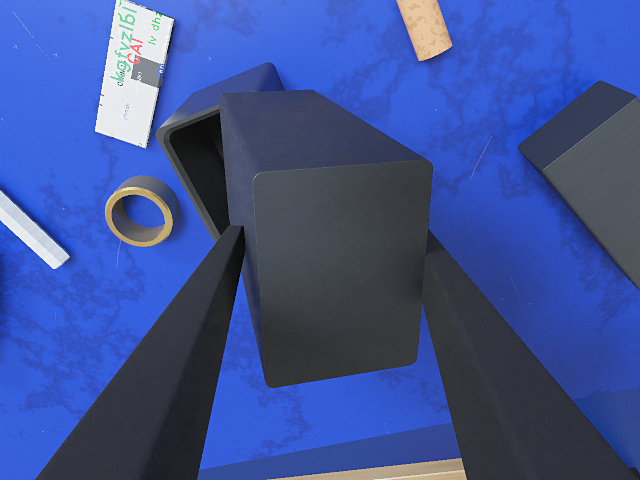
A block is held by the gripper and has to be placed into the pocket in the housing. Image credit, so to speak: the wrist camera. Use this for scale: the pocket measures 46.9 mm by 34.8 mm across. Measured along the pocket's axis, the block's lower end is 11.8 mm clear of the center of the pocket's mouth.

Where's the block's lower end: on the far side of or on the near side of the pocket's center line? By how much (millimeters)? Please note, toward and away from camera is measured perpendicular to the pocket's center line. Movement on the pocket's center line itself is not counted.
near side, 15.5 mm
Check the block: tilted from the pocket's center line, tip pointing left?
yes
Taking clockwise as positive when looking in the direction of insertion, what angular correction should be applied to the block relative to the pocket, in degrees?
-21°
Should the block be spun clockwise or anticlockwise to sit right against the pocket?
anticlockwise
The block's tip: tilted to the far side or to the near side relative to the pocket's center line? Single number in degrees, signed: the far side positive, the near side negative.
9
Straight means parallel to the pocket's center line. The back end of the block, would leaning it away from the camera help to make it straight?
Yes
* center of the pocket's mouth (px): (238, 177)
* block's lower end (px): (271, 158)
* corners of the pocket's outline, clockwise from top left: (164, 135), (254, 99), (306, 215), (223, 244)
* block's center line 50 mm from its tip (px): (302, 209)
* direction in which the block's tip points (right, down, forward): [-0.23, -0.39, 0.89]
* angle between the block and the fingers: 14°
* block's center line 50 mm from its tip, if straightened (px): (255, 225)
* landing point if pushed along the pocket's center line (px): (274, 146)
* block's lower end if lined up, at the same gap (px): (233, 190)
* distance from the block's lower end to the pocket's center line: 17.9 mm
